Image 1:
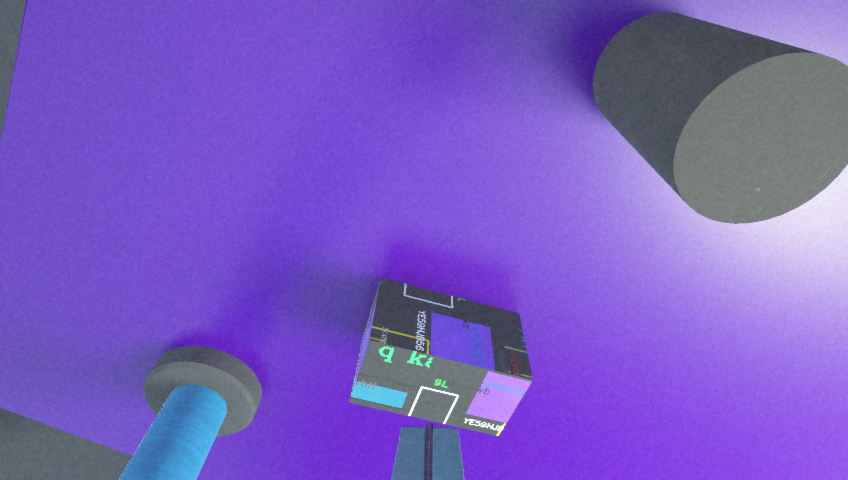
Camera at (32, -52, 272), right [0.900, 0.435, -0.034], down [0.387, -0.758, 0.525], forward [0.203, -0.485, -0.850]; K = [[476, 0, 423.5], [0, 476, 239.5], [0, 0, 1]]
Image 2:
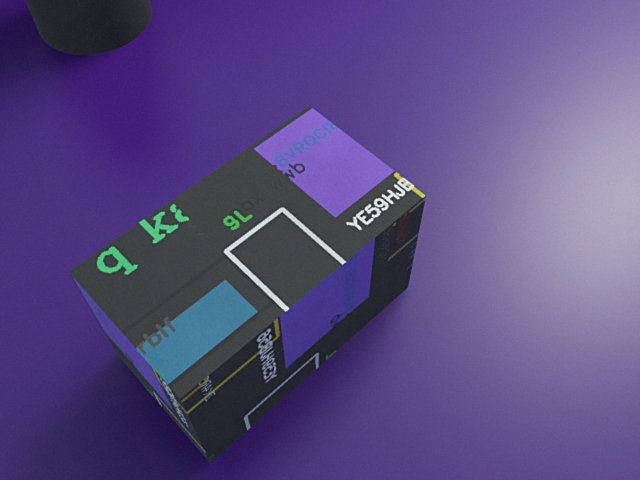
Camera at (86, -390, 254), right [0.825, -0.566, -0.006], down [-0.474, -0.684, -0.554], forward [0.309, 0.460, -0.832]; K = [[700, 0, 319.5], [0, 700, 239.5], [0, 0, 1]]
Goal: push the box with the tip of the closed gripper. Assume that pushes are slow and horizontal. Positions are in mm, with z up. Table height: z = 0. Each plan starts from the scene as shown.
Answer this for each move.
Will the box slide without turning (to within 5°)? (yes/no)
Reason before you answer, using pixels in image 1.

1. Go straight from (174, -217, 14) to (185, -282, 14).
Center of mass: (438, 355)
Path: (517, 305) to (484, 368)
Looking along the push, its line passes 42 mm left of the center of mass.
Pushing on the left turns it clockwise.
Answer: no

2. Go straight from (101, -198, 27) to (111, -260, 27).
Center of mass: (438, 355)
Path: (434, 254) to (406, 327)
Looking along the push, its line passes 27 mm right of the center of mass.
Pushing on the right turns it counterclockwise.
Answer: no

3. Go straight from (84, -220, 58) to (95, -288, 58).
Center of mass: (438, 355)
Path: (389, 300) to (363, 378)
Looking along the push, its line passes 48 mm right of the center of mass.
Pushing on the right turns it counterclockwise.
Answer: no
